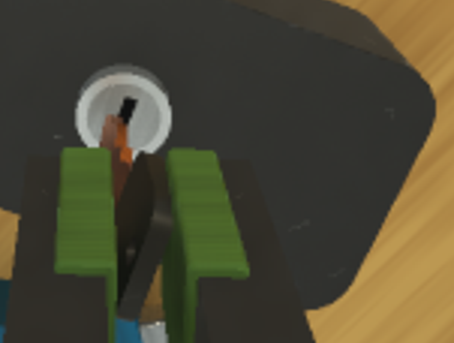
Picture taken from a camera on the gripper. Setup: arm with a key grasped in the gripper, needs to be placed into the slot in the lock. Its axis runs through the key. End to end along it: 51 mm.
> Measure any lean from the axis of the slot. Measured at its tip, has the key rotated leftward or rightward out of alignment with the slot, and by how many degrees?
Leftward, 5°

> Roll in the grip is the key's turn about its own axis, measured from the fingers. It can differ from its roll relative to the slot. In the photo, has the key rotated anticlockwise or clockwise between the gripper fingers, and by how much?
It has rotated 18° clockwise between the fingers.

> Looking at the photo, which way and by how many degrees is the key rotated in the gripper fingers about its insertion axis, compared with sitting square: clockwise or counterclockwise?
clockwise, 18°

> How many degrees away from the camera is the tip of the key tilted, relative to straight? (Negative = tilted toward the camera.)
2°

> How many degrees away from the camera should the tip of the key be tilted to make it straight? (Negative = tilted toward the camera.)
-2°

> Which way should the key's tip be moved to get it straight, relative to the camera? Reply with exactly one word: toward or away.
toward

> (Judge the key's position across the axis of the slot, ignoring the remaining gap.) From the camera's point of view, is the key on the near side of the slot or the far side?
The near side.

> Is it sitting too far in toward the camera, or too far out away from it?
Too far in toward the camera

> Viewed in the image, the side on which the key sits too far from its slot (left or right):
Left

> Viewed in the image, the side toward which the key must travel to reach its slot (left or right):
Right

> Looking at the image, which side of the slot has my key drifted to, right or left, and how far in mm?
Left, 2.6 mm
